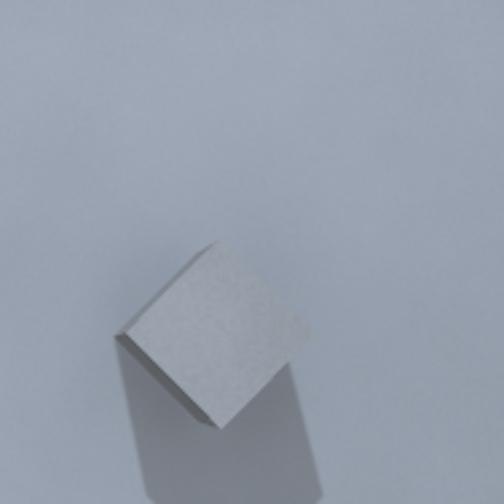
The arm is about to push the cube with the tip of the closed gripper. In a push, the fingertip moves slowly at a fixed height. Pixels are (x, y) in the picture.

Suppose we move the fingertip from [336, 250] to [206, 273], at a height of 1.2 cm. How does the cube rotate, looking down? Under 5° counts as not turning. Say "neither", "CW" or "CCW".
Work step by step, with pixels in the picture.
In the picture, it goes mostly left.
The center of mass is at [208, 335].
The push's line passes above the center of mass.
Pushing left, above the center of mass, turns it counterclockwise.
Answer: CCW
